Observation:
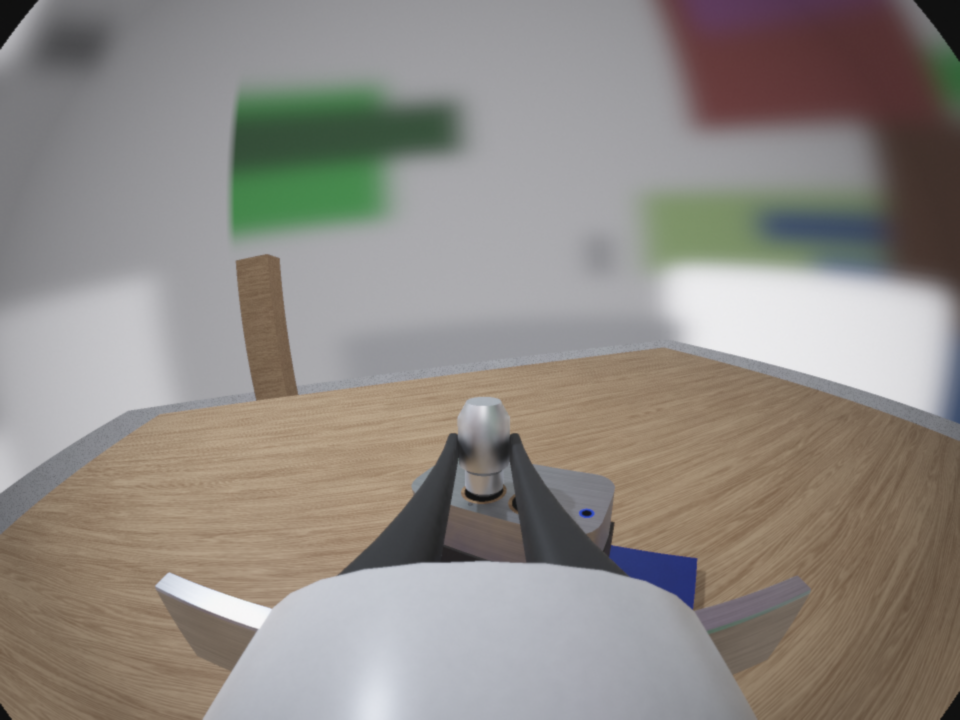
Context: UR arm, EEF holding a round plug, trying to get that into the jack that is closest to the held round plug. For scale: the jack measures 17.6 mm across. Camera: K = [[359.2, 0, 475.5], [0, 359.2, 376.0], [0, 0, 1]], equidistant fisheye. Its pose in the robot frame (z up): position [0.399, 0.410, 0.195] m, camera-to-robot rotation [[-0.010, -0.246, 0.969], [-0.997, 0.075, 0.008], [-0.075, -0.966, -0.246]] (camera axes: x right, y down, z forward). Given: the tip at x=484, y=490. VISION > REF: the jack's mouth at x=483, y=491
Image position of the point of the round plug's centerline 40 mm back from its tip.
x=483, y=404

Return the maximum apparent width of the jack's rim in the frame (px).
39 px

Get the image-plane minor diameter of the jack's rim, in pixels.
21 px

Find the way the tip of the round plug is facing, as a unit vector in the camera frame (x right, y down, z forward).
[0.01, 0.98, 0.20]

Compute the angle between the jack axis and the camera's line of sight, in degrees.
57°

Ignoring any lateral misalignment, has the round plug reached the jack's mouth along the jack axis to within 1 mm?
yes

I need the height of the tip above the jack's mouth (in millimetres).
0.6 mm

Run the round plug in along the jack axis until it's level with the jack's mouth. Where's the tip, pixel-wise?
x=484, y=491

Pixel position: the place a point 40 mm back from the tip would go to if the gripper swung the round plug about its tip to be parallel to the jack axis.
x=477, y=406

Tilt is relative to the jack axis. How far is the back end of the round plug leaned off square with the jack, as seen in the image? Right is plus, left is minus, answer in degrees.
4°

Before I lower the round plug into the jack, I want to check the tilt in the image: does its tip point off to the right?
No

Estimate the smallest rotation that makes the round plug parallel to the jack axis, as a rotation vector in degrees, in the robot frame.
[-4, -3, 0]

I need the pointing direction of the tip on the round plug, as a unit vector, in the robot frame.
[-0.05, 0.06, -1.00]

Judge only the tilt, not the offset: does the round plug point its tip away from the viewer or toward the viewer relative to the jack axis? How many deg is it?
toward, 3°

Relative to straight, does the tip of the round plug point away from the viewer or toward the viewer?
toward

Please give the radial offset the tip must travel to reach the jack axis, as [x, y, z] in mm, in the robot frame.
[0.2, 0.2, 0.0]
